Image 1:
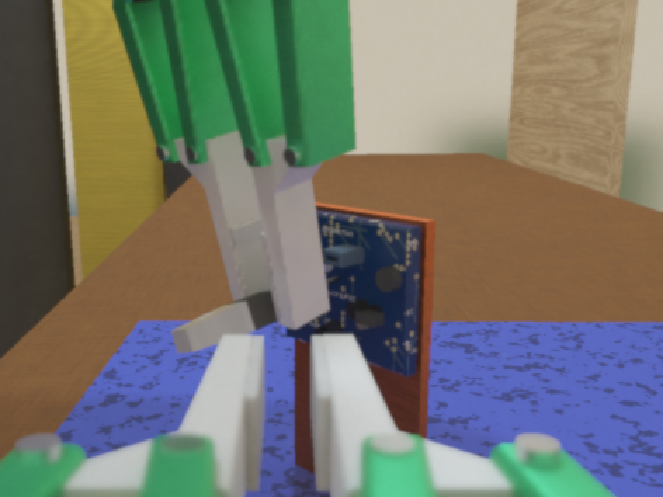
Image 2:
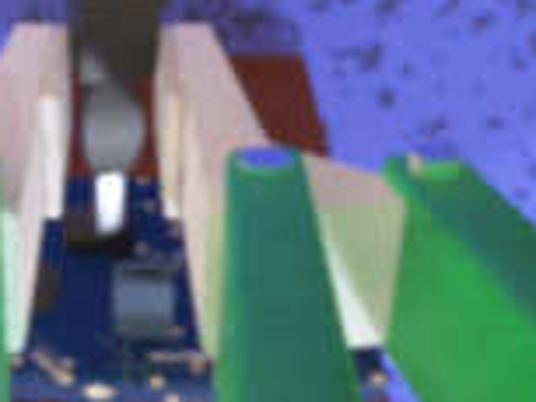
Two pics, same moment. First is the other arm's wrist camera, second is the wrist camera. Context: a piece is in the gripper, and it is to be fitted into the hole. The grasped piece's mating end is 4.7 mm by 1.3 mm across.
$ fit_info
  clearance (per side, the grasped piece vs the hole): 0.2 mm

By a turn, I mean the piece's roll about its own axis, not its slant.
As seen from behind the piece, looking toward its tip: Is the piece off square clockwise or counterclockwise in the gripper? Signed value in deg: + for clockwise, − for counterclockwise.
-15.8

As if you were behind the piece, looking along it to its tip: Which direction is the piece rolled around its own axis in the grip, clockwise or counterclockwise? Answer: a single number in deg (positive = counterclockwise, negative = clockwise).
15.8

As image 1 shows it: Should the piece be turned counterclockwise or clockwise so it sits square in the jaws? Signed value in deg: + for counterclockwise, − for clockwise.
-15.8
